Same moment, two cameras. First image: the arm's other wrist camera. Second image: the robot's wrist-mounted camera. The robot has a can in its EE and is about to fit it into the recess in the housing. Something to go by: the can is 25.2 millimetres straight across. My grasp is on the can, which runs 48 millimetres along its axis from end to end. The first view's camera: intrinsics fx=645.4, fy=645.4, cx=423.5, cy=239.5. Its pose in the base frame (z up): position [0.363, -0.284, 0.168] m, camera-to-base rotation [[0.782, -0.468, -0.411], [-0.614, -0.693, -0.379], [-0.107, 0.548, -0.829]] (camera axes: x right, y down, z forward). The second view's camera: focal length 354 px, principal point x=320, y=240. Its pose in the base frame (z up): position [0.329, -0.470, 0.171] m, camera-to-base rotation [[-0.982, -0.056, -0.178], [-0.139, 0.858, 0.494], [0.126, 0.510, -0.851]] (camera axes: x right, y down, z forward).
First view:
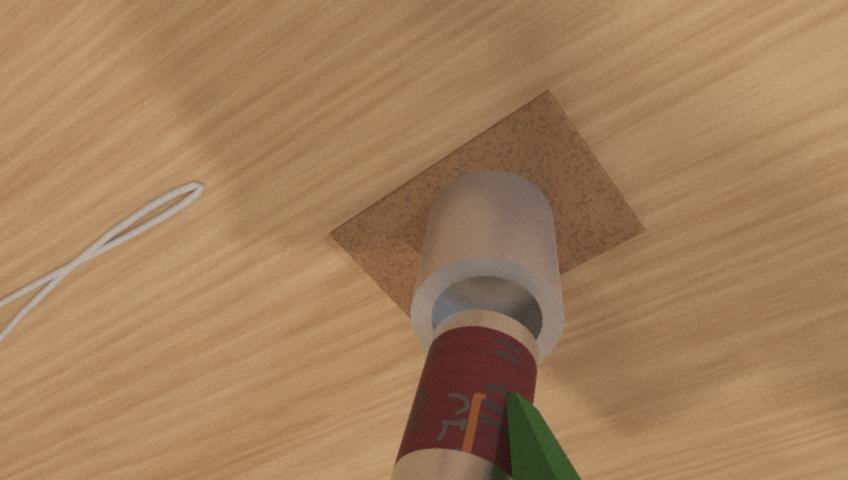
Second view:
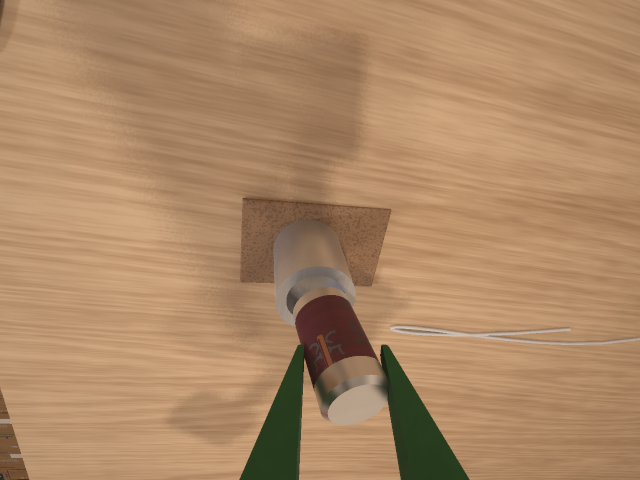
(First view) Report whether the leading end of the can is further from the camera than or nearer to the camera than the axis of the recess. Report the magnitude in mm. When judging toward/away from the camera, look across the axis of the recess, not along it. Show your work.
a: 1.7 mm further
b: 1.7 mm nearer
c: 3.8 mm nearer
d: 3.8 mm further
The first view: leading end at x=486, y=342, recess at x=486, y=320
The second view: leading end at x=319, y=306, recess at x=315, y=299
Let g be the gap along the axis, d the offset away from the first view's camera, and s the offset to the right in the first view
s ≈ 0.2 mm
In the first view it looks 5.2 mm out along the axis: 0.65 g + 0.76 d = 5.2
In the second view it looks 3.1 mm out along the axis: 0.66 g - 0.46 d - 0.6 s = 3.1
Solving: g = 6.0 mm, d = 1.7 mm
Final answer: a
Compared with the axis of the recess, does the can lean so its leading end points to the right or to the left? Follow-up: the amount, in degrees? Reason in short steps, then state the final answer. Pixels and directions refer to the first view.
Leading end at x=486, y=342
30 mm back along its center line: x=463, y=450
If it were straight, that would be at x=482, y=445
The difference has a component of 18.3 px to the left
At about 5.01 px/mm, that's 18.3 / 5.01 = 3.7 mm
Its back end leans asin(3.7 / 30) = 7° that way, so its leading end points to the right
Final answer: 7 degrees right
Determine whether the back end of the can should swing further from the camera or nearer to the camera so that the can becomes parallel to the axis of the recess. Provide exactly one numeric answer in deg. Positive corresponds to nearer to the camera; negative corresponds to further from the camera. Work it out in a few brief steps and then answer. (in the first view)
If it were straight, the can would be seen about 42° from end-on
It's seen about 47° from end-on
Its back end leans 47 - 42 = 5° further from the camera, so its leading end points nearer to the camera
Final answer: 5
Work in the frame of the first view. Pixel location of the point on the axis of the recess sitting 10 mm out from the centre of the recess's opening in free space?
x=485, y=348
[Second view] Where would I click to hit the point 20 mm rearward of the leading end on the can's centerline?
x=333, y=340
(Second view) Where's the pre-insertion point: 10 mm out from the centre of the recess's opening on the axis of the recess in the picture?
x=318, y=314
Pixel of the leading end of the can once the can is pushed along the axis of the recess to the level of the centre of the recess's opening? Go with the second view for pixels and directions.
x=318, y=297
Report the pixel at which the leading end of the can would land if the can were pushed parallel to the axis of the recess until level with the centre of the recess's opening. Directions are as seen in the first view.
x=487, y=325
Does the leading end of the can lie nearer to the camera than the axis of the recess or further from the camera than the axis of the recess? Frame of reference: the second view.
Nearer
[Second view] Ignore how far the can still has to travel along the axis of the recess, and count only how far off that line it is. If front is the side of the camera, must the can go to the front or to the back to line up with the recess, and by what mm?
To the back, 1.2 mm.
